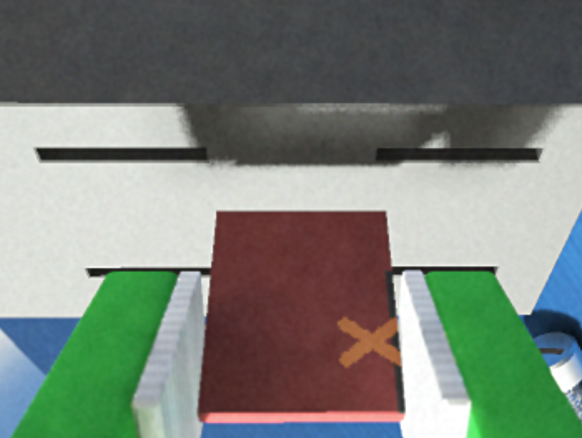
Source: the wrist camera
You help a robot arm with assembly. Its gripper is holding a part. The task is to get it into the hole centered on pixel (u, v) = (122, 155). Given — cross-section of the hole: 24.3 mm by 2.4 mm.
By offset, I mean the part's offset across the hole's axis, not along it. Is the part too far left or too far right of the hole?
right
